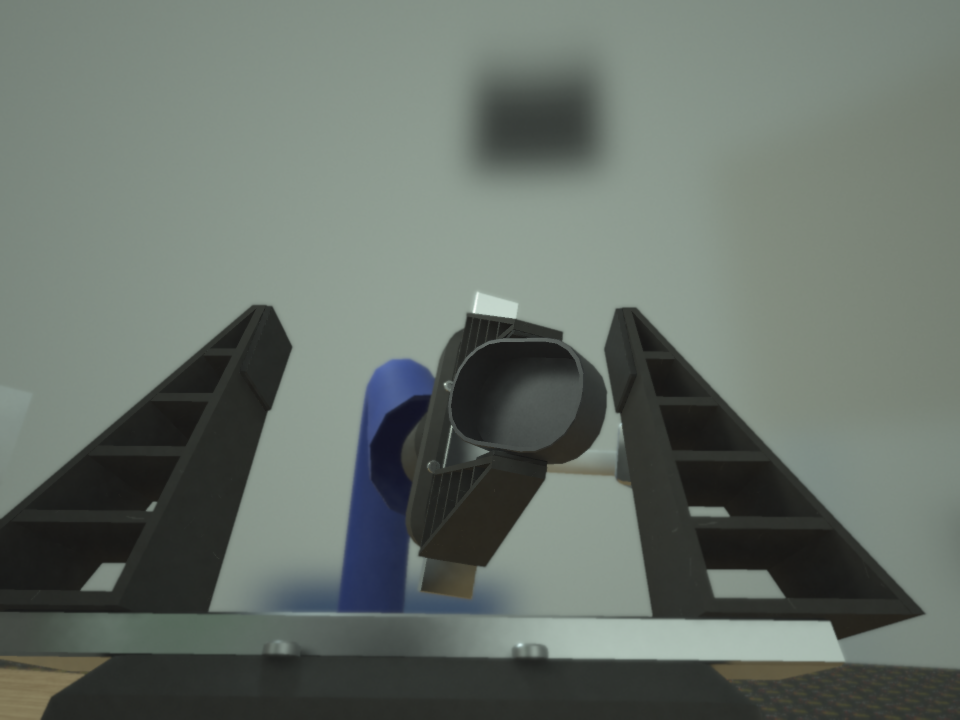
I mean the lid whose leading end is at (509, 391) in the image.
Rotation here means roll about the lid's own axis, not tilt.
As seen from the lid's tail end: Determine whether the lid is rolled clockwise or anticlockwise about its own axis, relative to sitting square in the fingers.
Anticlockwise

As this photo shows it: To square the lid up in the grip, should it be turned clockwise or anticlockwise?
Anticlockwise

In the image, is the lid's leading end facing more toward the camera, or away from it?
Toward

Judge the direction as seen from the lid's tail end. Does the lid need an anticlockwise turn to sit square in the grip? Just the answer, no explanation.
No
